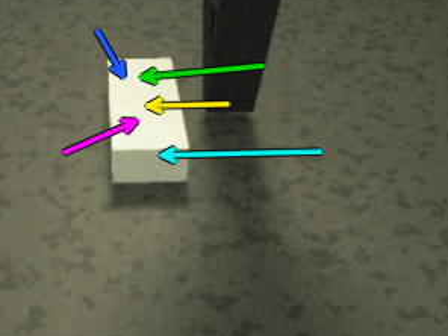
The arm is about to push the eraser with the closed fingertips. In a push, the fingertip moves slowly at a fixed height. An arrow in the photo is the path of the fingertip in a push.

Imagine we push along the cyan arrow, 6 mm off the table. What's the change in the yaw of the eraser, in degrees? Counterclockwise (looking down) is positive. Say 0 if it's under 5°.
-23
